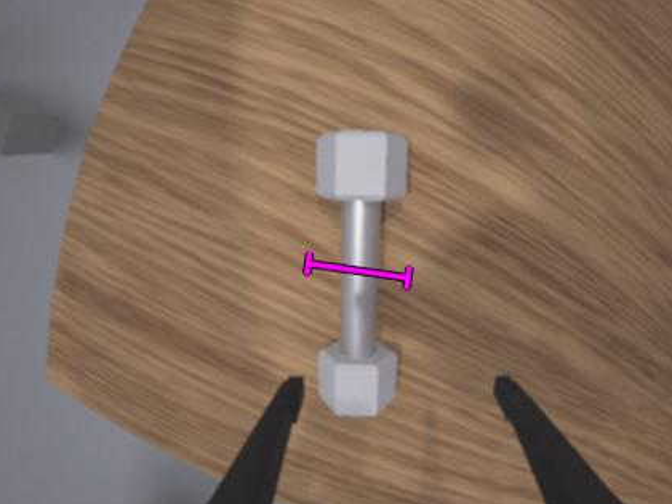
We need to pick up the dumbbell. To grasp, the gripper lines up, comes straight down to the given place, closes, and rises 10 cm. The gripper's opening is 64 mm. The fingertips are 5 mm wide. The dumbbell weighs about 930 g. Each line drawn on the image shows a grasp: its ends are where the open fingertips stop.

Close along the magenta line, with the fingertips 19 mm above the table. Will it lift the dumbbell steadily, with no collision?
Yes.
